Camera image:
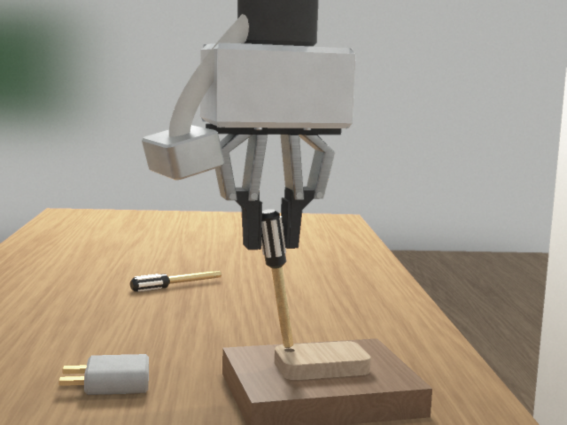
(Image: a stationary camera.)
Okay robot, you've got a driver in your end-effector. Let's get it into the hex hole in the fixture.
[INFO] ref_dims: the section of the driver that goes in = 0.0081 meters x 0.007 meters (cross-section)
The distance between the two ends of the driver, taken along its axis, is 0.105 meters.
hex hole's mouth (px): [289, 350]
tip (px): [288, 345]
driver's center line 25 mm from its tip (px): [283, 315]
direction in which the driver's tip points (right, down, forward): [0.14, 0.95, 0.28]
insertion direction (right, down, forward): [-0.03, 0.98, 0.18]
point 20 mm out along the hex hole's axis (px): [290, 324]
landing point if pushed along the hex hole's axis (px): [288, 348]

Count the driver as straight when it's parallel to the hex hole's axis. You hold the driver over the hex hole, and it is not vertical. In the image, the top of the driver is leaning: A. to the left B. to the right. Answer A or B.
A

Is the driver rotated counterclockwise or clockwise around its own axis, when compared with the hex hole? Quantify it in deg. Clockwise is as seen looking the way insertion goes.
Hard to tell from this view: somewhere between 15° clockwise and 28° counterclockwise. A closer look or another angle would help.

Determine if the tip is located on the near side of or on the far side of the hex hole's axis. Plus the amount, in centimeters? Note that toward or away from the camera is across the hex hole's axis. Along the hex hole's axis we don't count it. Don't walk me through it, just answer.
far side, 0.27 cm

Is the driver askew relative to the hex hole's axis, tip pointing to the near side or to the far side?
far side

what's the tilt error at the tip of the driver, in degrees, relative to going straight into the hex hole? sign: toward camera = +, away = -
-6°
